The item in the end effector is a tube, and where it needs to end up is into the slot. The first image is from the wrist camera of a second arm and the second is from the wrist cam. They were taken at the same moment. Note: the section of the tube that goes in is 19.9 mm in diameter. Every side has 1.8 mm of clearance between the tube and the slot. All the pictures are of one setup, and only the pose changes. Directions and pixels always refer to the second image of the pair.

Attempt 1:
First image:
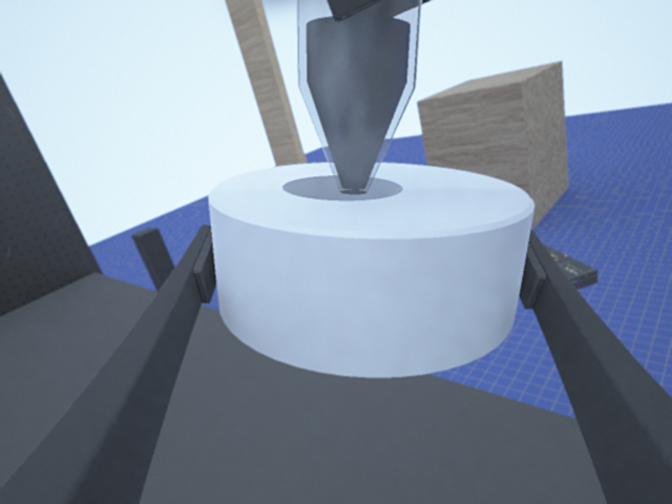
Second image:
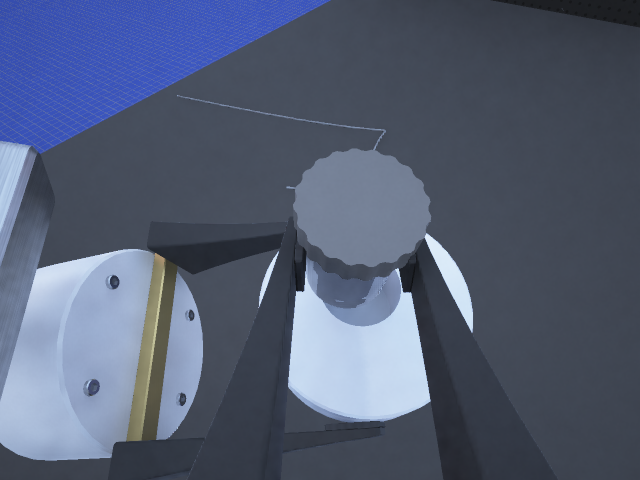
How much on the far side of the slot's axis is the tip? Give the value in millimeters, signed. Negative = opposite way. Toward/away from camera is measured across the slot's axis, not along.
-3.5
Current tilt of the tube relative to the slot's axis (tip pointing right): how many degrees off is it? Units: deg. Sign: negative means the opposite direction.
-2
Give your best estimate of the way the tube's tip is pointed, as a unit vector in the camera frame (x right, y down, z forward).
[-0.04, 0.45, 0.89]

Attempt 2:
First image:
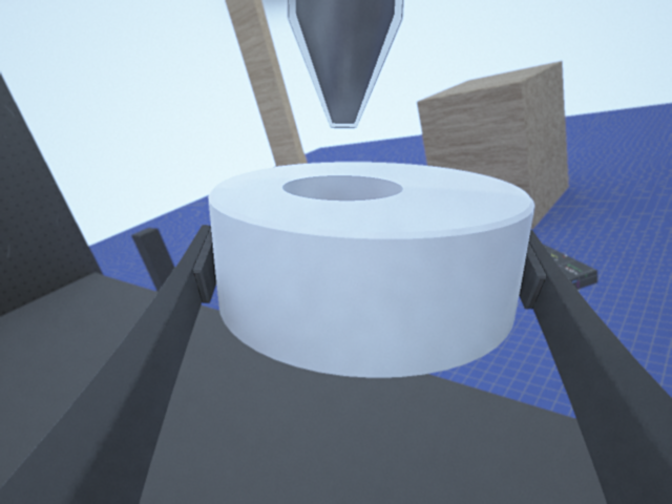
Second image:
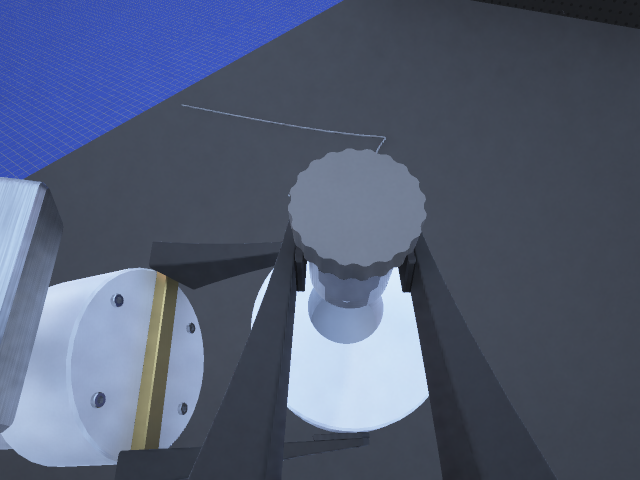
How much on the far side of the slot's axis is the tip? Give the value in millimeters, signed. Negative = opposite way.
0.0
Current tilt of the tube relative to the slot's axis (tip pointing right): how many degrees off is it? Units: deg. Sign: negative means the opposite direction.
0
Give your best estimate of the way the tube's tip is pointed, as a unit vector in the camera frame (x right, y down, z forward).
[0.02, 0.45, 0.89]
